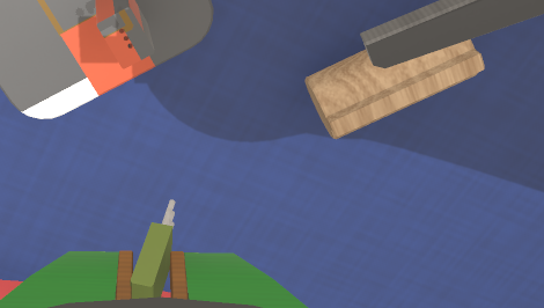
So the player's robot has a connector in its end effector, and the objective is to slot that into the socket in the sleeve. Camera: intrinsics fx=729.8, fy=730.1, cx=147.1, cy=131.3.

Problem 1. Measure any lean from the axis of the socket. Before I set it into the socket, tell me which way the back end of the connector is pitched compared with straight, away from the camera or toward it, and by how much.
Away from the camera by 5°
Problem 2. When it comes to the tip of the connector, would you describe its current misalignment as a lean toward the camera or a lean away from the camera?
Toward
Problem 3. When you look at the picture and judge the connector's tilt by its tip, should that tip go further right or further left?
The tip should go further left.
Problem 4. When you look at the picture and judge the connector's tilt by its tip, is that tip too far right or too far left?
The tip is too far right.
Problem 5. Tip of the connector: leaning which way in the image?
Right
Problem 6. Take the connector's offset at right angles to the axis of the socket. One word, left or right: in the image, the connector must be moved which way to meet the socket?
left
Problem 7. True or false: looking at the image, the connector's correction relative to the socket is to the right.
False
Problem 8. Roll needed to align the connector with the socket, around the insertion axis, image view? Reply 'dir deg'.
ccw 29
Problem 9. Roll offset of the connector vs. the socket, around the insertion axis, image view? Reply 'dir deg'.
cw 29
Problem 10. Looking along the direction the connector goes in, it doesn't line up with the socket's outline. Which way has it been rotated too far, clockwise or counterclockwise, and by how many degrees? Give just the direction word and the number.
clockwise 29
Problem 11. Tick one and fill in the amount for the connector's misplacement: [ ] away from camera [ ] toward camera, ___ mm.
Toward camera, 1.2 mm
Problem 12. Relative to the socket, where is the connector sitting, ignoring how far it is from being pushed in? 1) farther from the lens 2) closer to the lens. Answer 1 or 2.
2
